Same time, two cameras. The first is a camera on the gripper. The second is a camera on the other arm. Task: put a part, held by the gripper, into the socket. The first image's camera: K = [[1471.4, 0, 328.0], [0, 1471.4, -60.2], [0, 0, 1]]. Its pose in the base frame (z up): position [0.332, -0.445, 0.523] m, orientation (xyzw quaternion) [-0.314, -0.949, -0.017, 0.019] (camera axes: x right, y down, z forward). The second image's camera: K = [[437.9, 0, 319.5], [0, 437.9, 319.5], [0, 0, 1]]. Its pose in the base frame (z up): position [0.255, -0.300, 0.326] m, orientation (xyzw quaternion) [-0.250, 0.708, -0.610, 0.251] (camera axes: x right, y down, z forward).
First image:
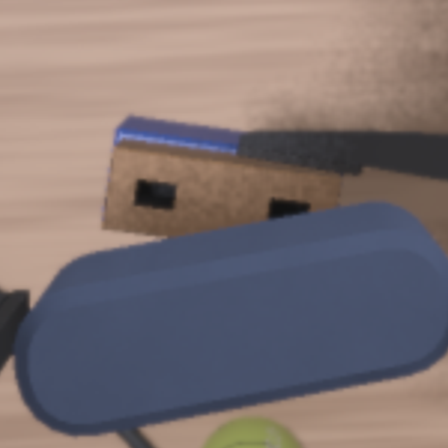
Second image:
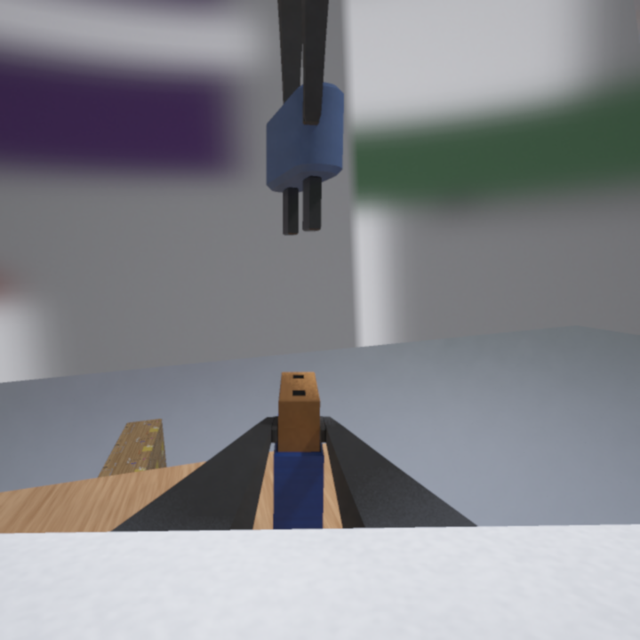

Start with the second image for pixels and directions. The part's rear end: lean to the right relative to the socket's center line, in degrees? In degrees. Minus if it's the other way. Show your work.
Leading end at (300, 233)
30 mm back along its center line: (301, 141)
If it were straight, that would be at (301, 141)
The difference has a component of 0.0 px to the right
At about 3.01 px/mm, that's 0.0 / 3.01 = 0.0 mm
Its rear end leans asin(0.0 / 30) = 0° that way
Final answer: 0

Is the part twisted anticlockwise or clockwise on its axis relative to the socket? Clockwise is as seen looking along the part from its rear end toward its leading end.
Anticlockwise

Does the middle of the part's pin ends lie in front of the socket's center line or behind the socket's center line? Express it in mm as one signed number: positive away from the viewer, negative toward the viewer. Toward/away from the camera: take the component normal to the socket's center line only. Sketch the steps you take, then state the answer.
Leading end at (300, 233), socket at (298, 384)
Gap along the axis ≈ 53.9 mm
Pushed straight in, it lands at (298, 386)
Its miss has a component of 2.7 px toward the viewer
Scale that way ≈ 0.75 px/mm
Offset = 2.7 / 0.75 = 3.6 mm
Final answer: -3.6

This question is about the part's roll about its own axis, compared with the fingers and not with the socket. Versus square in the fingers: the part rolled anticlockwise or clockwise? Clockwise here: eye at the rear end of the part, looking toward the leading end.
Anticlockwise
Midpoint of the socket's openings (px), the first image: (222, 204)
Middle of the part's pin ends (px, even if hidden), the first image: (241, 264)
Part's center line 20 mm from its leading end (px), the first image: (241, 294)
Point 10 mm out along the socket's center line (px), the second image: (298, 357)
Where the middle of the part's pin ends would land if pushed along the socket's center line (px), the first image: (243, 207)

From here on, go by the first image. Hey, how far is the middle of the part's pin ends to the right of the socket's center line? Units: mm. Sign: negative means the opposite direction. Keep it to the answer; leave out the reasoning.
3.5

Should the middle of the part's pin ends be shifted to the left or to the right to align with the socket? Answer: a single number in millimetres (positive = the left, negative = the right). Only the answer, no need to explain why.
3.5
